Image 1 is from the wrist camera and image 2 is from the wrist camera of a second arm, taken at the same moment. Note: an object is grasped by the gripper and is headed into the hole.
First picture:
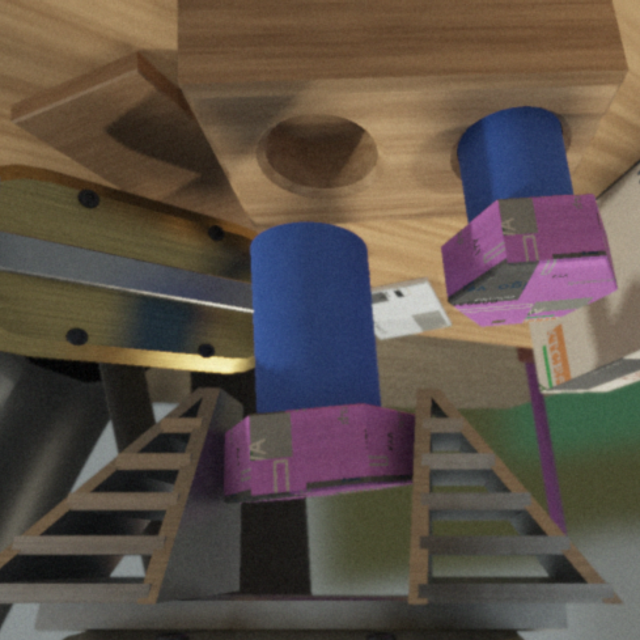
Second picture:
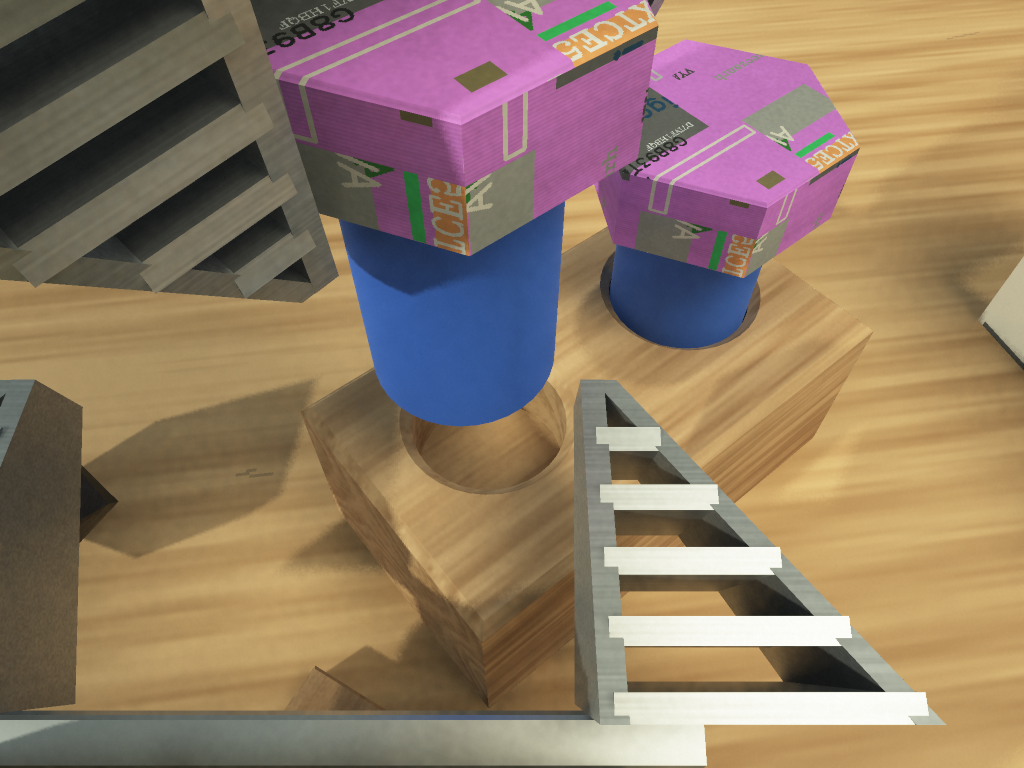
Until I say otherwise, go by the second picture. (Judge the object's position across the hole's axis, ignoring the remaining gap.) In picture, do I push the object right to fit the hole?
Yes
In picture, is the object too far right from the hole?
No
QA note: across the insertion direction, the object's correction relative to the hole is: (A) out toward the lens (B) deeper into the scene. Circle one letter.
B
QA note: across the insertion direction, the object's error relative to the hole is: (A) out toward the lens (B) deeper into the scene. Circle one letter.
A
